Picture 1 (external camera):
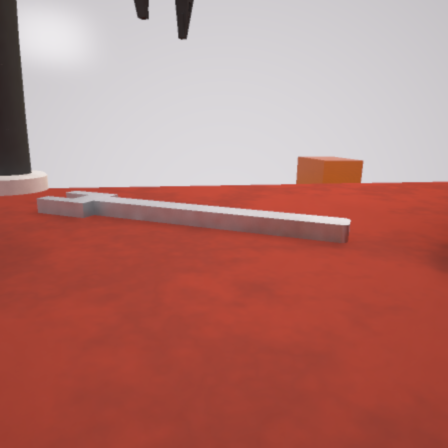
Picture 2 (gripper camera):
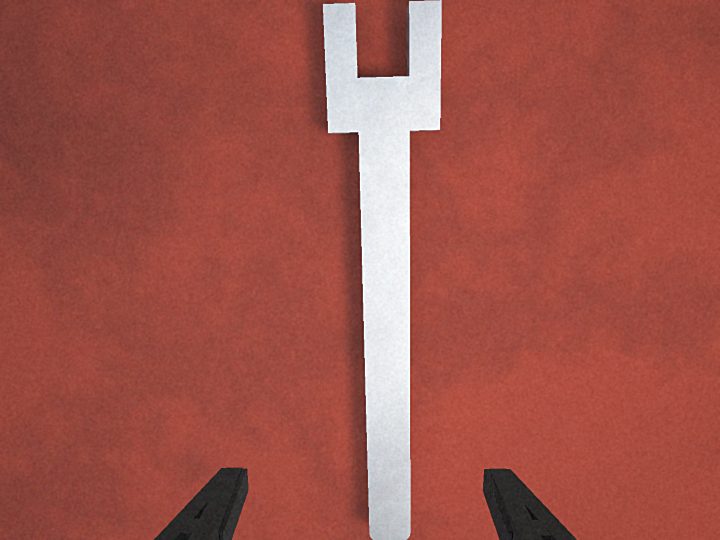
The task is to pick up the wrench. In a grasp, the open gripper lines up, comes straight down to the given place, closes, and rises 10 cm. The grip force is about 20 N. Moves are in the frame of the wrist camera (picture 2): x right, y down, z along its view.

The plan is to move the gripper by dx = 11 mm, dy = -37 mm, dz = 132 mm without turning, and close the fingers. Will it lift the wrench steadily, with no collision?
Yes

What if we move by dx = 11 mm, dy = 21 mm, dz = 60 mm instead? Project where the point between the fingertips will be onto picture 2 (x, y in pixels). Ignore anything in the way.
(397, 464)

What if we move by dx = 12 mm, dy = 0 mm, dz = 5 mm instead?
(417, 469)

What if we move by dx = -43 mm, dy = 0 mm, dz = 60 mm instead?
(233, 401)
